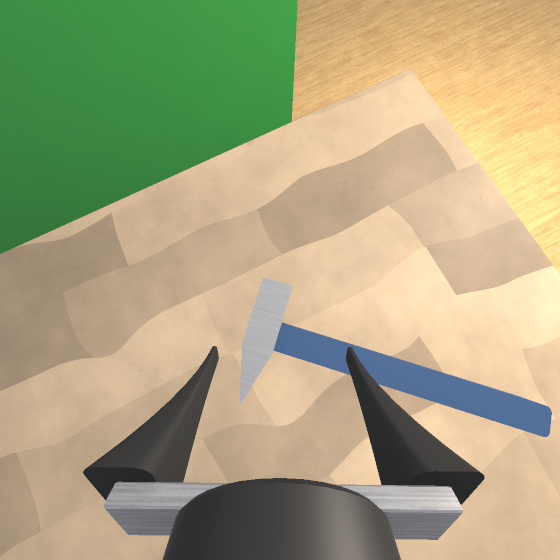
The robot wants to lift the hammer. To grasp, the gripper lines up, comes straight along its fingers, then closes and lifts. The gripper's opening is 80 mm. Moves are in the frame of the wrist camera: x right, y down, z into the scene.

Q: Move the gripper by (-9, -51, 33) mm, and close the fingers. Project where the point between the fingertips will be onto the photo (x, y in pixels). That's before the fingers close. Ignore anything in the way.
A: (270, 272)

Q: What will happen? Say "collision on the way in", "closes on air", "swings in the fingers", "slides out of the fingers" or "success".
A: slides out of the fingers

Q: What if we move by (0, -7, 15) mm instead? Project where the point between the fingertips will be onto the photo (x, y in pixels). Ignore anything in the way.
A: (281, 334)

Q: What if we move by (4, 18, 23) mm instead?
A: (287, 366)

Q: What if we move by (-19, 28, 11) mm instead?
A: (254, 388)

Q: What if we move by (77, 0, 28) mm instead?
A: (383, 339)
